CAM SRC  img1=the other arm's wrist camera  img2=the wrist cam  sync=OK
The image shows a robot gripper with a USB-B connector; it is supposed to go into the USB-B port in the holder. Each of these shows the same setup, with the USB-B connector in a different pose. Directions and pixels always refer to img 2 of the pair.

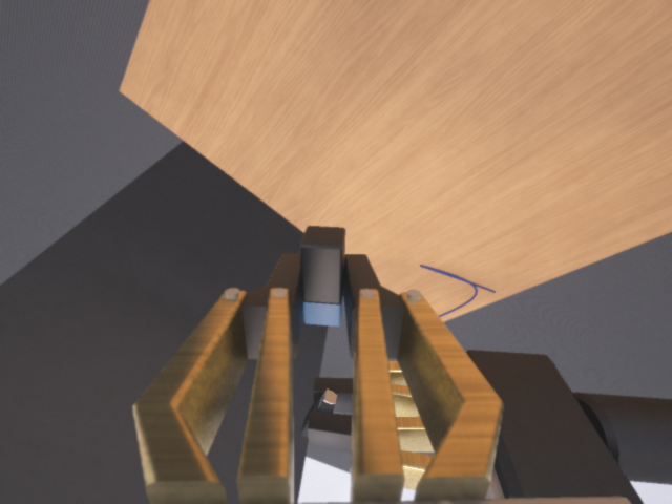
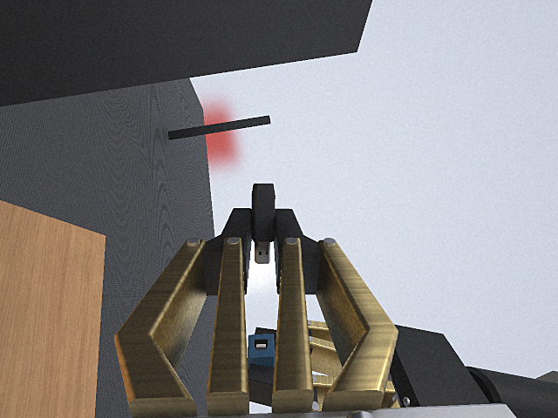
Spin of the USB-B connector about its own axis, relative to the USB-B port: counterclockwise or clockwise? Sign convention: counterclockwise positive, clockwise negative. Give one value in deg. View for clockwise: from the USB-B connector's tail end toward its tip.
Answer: 7
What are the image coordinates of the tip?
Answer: x=262, y=262
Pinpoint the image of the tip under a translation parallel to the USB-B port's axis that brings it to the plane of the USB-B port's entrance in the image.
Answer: x=261, y=348
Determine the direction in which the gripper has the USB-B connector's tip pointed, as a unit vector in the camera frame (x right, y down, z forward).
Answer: [-0.01, 1.00, 0.06]
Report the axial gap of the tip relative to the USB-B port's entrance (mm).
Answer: 67.1

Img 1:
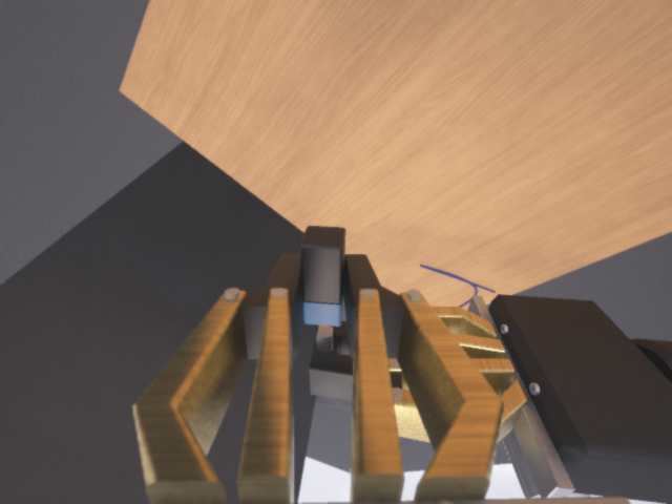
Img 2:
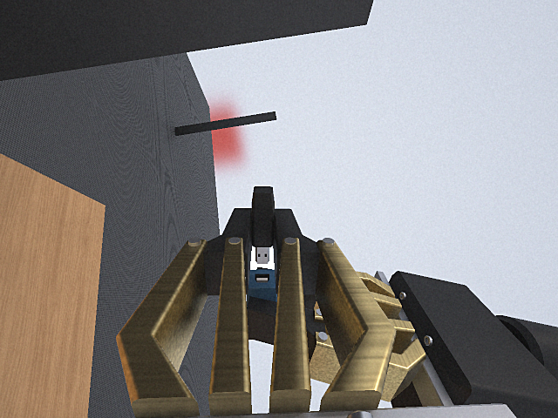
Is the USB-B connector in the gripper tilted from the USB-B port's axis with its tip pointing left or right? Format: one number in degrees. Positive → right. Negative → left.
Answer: 0
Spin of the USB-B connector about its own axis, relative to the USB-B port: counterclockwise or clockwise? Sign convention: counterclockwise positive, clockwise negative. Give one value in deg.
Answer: 0
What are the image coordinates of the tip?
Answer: x=262, y=260
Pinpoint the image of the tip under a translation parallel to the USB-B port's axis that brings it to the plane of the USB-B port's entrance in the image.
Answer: x=262, y=278
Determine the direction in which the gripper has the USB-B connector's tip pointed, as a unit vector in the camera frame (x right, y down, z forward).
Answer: [-0.04, 0.92, 0.40]
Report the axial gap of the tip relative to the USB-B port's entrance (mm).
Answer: 12.5

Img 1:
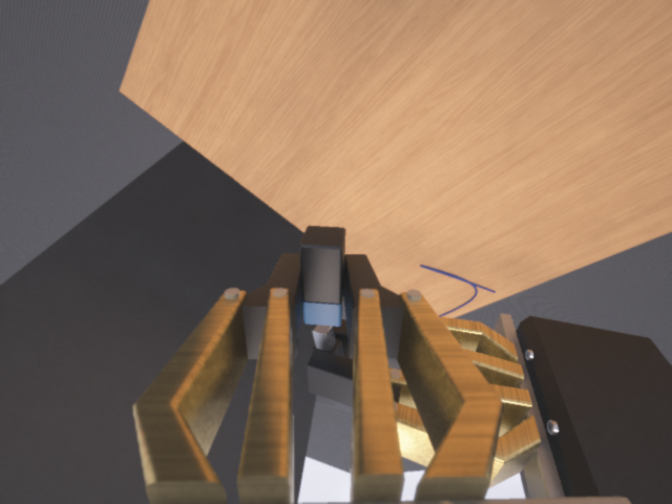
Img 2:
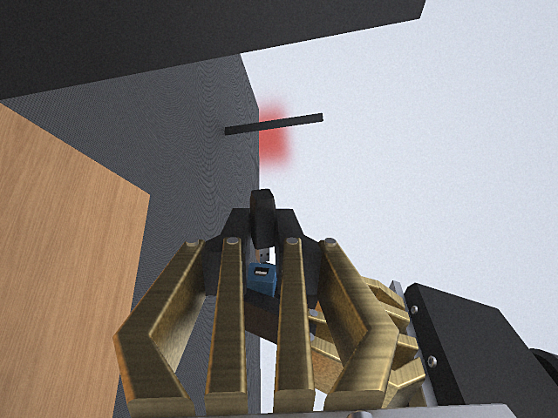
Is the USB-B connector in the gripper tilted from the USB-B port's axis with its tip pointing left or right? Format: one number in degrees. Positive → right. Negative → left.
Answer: 1
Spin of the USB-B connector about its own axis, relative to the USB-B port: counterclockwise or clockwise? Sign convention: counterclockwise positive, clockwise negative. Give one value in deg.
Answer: 24
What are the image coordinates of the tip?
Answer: x=263, y=257
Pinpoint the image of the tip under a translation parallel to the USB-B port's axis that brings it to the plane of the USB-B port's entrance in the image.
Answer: x=263, y=270
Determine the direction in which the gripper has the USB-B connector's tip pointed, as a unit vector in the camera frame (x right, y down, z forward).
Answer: [-0.03, 0.85, 0.53]
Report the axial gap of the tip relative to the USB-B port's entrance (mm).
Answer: 9.1

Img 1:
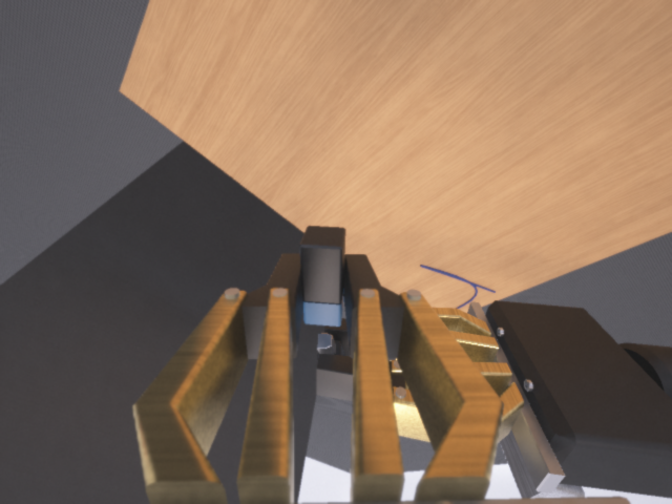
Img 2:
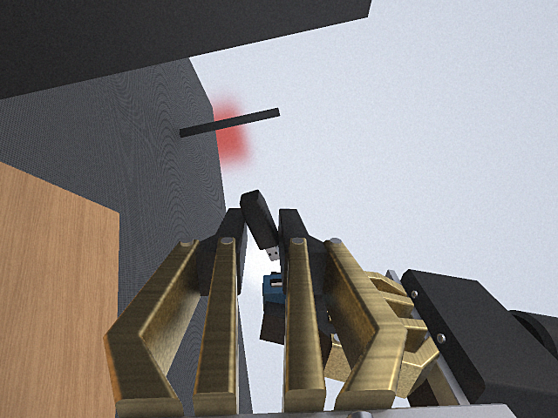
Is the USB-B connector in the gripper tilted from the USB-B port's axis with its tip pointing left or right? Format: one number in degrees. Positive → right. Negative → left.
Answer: 17
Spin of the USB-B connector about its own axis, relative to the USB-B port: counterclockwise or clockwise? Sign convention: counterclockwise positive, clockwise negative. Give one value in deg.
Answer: -2
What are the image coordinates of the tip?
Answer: x=276, y=256
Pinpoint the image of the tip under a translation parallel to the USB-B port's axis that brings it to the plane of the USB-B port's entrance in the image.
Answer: x=276, y=282
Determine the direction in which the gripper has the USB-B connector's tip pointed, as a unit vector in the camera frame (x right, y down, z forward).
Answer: [0.30, 0.79, 0.53]
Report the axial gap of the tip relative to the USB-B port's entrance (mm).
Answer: 19.4

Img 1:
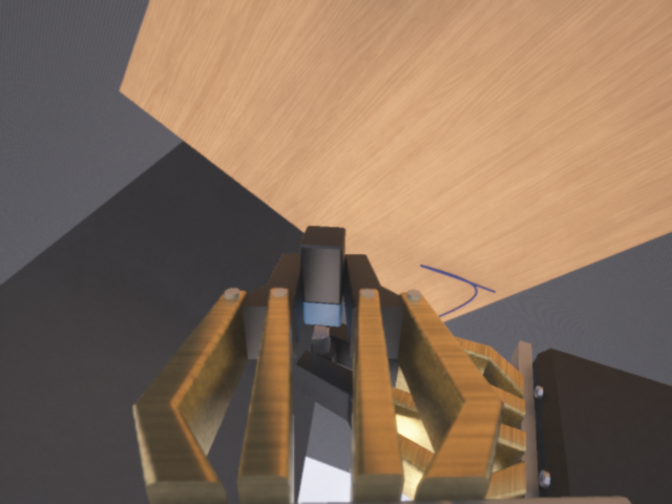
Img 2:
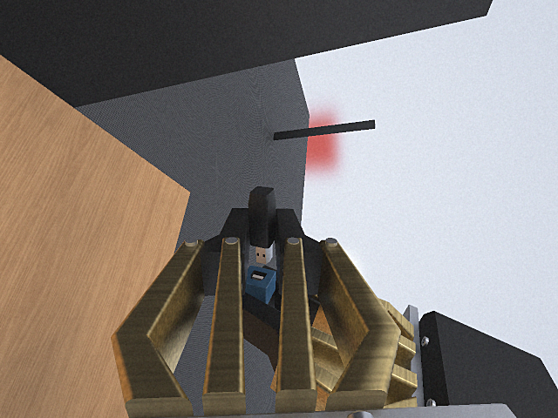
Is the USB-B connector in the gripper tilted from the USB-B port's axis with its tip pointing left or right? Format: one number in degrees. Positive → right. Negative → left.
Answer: 2
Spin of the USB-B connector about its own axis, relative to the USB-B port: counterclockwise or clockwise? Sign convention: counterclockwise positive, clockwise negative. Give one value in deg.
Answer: 1
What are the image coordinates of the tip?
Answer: x=263, y=259
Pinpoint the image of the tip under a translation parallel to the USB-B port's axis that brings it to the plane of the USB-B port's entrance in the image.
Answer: x=263, y=274
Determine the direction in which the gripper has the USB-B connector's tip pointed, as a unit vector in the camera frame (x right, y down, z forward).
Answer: [-0.01, 0.90, 0.43]
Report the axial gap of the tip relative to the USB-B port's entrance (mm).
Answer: 10.5
